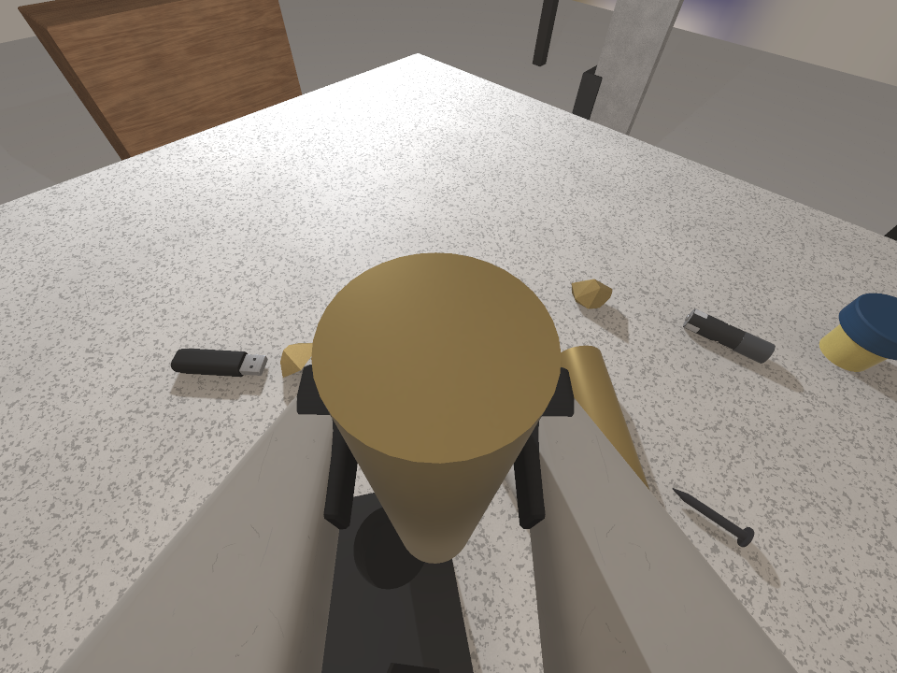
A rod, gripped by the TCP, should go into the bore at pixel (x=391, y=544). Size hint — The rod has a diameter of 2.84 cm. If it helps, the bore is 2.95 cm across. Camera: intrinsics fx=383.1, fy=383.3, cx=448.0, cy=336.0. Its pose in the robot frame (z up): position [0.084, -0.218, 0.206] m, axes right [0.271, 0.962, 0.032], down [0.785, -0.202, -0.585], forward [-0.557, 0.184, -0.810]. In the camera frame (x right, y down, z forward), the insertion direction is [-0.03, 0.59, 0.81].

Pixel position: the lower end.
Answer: (435, 521)
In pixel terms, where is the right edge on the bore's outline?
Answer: (428, 545)
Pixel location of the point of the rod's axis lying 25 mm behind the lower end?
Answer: (435, 508)
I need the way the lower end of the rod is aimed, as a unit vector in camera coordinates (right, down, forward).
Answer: [-0.03, 0.56, 0.83]
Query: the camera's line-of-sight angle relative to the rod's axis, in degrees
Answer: 9
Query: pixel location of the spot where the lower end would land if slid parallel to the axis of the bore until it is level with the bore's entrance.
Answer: (435, 525)
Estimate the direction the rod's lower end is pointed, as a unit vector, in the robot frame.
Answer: [-0.03, 0.01, -1.00]
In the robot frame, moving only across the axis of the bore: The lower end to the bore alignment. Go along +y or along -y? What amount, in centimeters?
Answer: 1.86 cm -y
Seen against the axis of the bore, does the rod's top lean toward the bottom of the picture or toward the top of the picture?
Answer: Down
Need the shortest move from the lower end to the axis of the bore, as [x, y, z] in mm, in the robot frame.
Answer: [2.1, -18.6, 0.0]
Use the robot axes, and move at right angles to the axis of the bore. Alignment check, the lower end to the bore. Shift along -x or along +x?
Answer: +x
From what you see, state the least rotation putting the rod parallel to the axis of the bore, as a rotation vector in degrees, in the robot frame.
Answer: [0, -1, 0]
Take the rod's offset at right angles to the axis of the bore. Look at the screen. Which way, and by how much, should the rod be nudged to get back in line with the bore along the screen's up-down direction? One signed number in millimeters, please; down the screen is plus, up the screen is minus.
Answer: +7.1 mm
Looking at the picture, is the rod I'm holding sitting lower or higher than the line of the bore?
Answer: higher
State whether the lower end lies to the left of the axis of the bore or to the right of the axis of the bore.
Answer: Right
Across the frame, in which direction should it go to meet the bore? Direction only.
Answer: left
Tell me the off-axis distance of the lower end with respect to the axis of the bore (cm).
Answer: 1.87
